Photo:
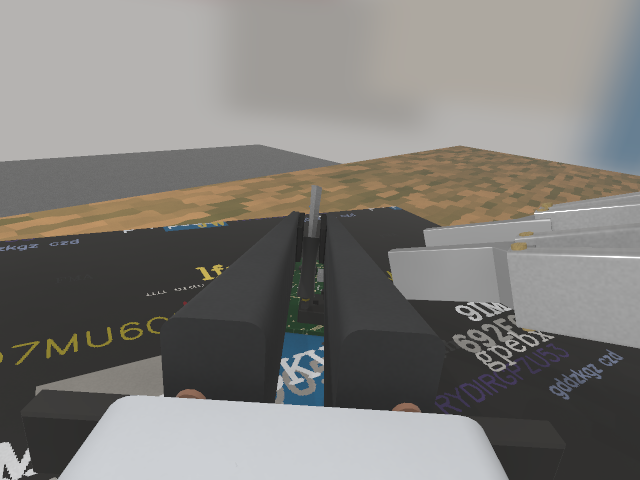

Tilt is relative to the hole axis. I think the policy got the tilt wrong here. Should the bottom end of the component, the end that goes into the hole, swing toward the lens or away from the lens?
away
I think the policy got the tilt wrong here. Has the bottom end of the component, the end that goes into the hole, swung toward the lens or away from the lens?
toward
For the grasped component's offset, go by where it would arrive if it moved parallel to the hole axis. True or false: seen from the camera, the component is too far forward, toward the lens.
True
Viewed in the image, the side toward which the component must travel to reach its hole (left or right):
Right
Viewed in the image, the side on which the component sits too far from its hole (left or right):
Left
